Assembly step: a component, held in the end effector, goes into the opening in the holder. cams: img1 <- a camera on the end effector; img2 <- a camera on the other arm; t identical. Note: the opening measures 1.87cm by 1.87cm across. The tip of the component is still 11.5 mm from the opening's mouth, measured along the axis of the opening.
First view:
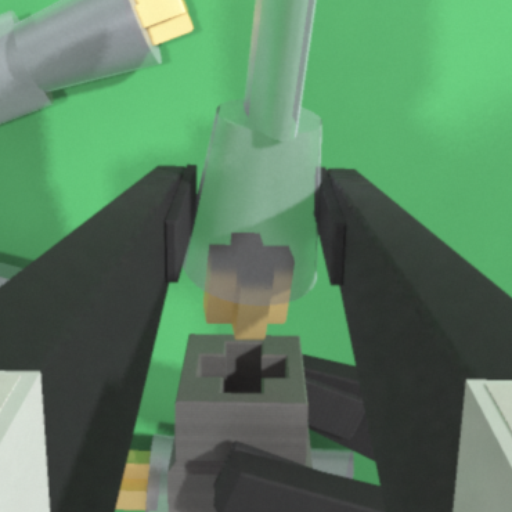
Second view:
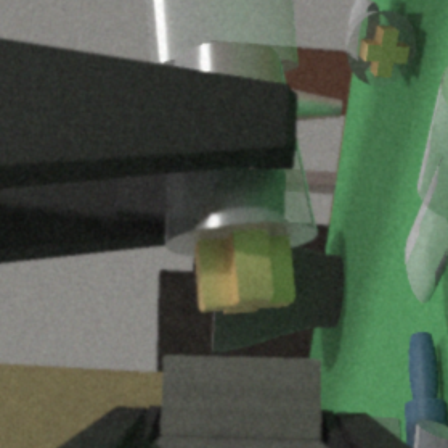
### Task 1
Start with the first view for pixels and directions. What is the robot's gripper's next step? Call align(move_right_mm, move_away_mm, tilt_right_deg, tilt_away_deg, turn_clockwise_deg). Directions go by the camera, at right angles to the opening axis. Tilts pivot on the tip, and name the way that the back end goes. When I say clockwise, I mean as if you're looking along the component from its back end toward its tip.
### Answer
align(0.0, -0.6, -6, 7, 10)
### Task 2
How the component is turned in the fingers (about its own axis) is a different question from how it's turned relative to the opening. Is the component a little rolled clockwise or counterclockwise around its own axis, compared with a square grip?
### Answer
Counterclockwise
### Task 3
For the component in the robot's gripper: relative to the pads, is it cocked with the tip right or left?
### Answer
Left
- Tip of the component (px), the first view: [243, 315]
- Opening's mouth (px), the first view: [242, 365]
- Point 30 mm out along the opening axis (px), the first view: [244, 234]
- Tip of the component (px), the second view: [247, 306]
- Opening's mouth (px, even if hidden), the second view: [242, 368]
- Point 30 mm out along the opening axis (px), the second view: [246, 209]
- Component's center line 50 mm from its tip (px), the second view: [223, 39]
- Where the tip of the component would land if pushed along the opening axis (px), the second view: [245, 368]
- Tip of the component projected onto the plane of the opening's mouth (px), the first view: [243, 363]
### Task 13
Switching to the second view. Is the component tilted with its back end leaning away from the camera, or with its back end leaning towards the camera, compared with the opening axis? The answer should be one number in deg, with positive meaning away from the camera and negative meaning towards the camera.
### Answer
-6
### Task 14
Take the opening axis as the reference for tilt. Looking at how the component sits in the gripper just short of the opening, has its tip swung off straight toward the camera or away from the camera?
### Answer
Its tip has swung 6° away from the camera.
